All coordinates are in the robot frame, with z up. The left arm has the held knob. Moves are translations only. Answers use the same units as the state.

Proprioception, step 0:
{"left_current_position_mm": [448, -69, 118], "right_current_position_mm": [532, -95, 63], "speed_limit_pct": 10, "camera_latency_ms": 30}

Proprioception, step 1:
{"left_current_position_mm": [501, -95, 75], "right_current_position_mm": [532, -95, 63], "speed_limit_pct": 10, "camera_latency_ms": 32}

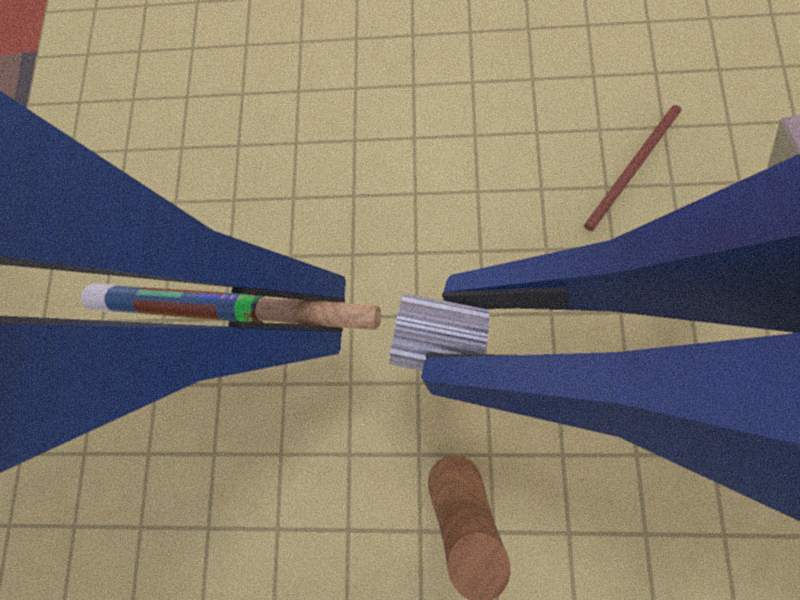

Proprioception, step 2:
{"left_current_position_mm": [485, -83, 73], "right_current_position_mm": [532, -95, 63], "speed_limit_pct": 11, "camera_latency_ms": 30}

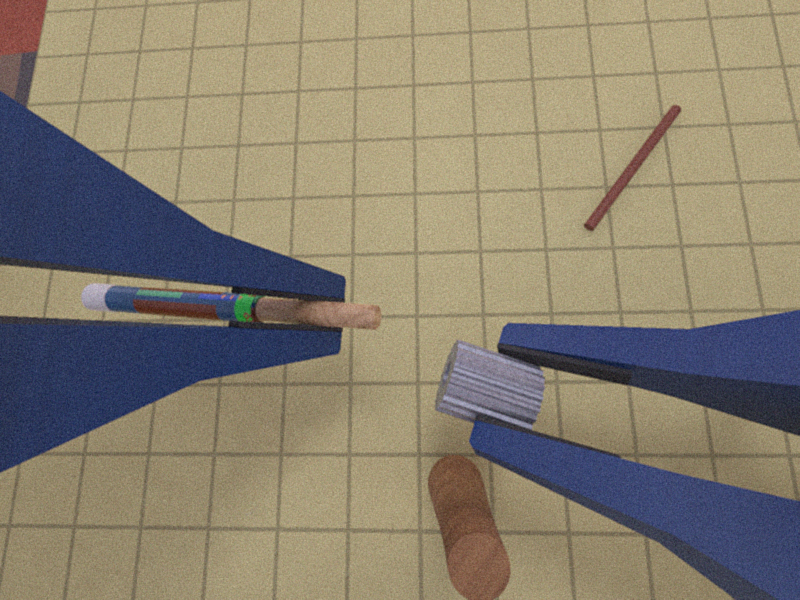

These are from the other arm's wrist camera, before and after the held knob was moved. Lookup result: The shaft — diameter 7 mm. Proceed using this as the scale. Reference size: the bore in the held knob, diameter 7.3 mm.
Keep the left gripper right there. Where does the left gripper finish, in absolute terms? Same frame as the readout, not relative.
[485, -83, 73]
